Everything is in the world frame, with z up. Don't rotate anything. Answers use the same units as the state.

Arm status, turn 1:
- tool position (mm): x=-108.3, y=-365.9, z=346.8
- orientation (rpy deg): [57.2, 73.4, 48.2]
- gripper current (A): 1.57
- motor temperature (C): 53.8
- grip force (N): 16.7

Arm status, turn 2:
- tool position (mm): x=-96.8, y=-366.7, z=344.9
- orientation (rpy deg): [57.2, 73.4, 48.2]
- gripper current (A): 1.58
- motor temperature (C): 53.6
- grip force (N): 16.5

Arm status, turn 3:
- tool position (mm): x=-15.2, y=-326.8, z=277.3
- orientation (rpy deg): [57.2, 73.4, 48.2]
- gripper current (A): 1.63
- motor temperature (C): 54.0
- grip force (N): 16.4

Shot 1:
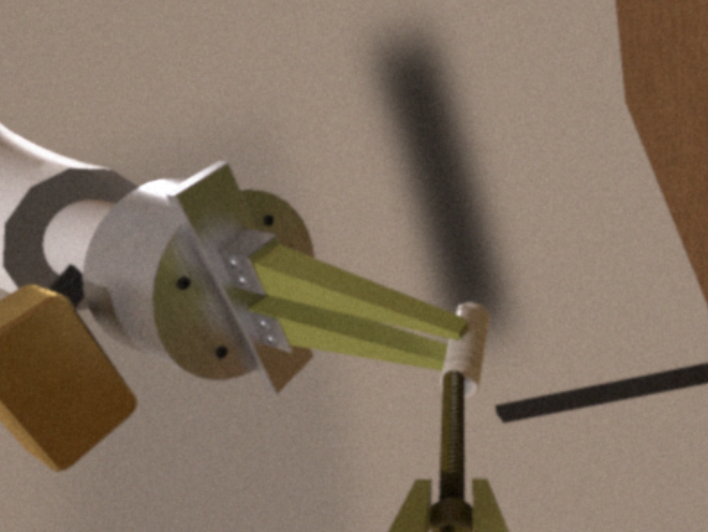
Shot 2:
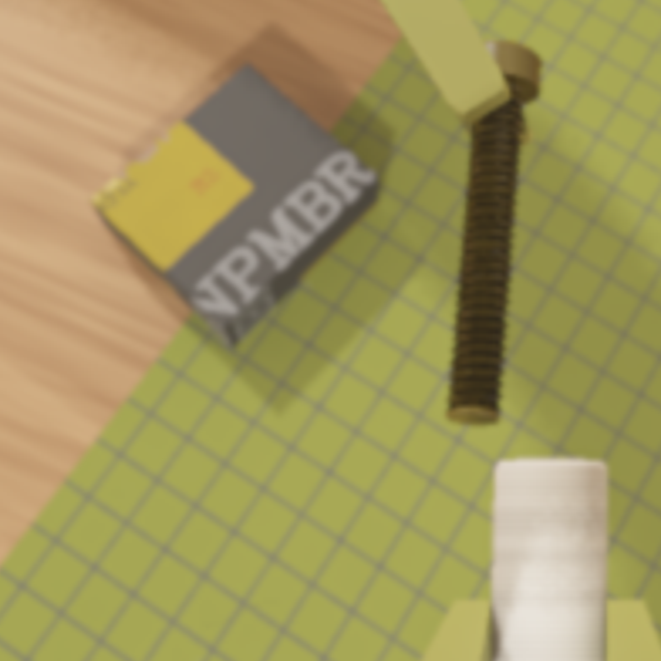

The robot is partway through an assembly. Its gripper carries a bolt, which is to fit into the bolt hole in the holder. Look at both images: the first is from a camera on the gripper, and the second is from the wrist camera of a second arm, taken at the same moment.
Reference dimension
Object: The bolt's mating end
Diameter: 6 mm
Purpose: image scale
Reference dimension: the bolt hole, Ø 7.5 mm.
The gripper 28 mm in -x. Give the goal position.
x=-43.2, y=-326.8, z=277.3
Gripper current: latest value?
1.63 A
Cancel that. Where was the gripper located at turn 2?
x=-96.8, y=-366.7, z=344.9
